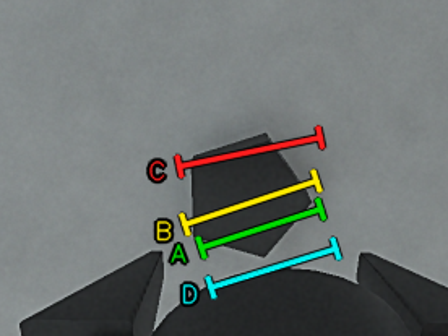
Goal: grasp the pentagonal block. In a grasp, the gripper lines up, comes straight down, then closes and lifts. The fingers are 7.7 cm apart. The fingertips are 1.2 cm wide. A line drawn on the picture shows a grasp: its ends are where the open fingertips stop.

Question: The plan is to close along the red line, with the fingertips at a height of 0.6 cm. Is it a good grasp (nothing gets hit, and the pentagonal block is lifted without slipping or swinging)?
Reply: Yes.
